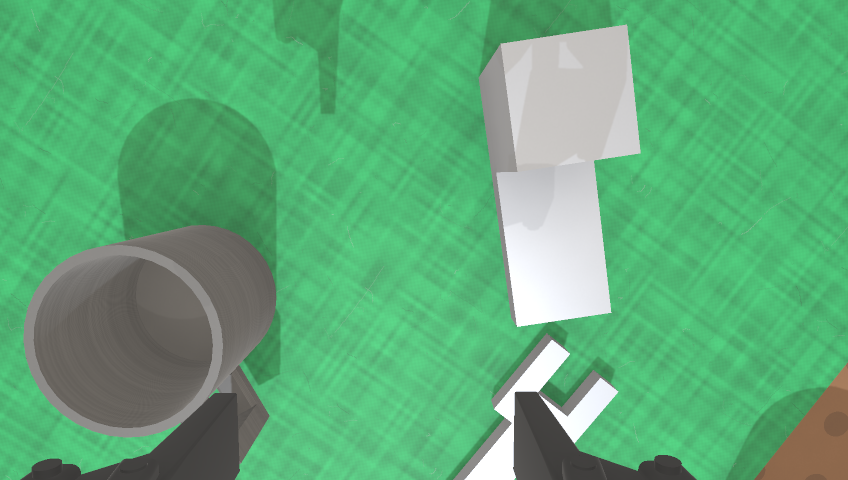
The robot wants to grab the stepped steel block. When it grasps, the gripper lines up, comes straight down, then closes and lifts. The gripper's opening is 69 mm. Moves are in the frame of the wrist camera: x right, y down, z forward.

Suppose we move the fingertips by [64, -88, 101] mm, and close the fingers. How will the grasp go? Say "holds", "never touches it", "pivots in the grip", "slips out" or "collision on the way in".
holds

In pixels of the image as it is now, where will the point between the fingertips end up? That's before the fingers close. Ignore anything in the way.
[545, 147]

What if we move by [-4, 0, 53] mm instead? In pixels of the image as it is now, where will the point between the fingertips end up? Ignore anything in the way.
[377, 380]
